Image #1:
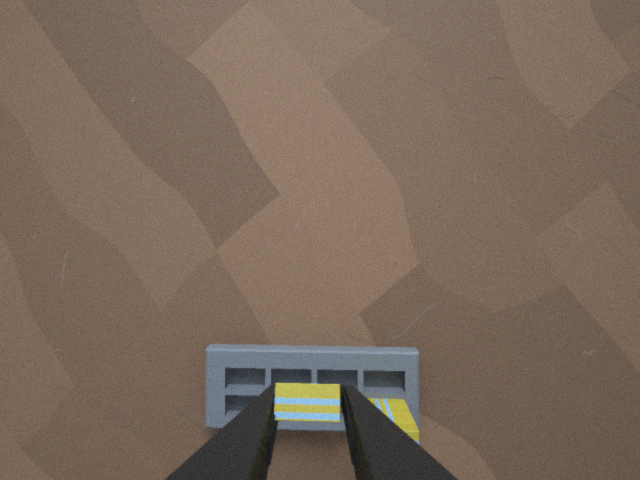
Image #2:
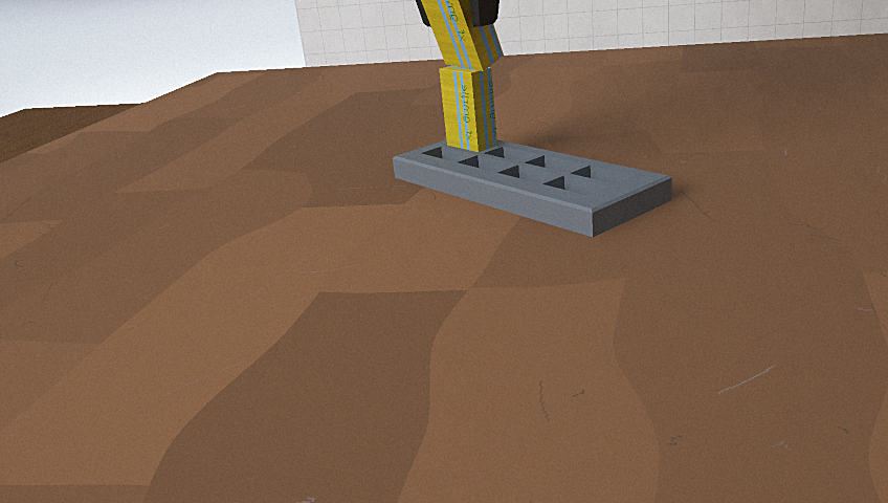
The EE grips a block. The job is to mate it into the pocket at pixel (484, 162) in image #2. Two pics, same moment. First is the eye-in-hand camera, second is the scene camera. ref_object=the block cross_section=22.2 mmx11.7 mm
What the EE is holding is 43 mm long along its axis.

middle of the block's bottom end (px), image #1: (316, 397)
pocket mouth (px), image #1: (337, 380)
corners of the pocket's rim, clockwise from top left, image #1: (316, 369), (357, 370), (357, 392), (316, 391)
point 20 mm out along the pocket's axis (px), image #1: (338, 395)
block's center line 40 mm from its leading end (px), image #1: (307, 401)
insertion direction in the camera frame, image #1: [0.04, 0.00, 1.00]
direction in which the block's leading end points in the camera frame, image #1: [0.09, 0.35, 0.93]
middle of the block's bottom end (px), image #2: (474, 60)
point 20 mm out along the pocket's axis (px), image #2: (480, 117)
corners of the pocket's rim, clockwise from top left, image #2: (456, 162), (477, 155), (513, 163), (491, 171)
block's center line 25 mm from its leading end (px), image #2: (453, 1)
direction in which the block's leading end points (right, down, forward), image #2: [0.33, 0.73, 0.59]
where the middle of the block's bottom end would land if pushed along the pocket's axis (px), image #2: (484, 172)
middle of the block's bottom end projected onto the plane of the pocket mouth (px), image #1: (319, 363)
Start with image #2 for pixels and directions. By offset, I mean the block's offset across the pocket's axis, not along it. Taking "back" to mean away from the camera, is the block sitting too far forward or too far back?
too far forward
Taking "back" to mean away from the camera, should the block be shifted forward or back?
back
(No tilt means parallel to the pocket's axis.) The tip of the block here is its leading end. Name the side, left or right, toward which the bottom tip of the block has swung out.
right
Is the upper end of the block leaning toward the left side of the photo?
Yes
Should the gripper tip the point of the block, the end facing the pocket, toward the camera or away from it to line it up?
Toward the camera
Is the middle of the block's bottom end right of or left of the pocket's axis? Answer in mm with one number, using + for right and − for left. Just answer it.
-0.5
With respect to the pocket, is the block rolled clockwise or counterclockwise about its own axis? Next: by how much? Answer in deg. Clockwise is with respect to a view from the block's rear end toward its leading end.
0 degrees
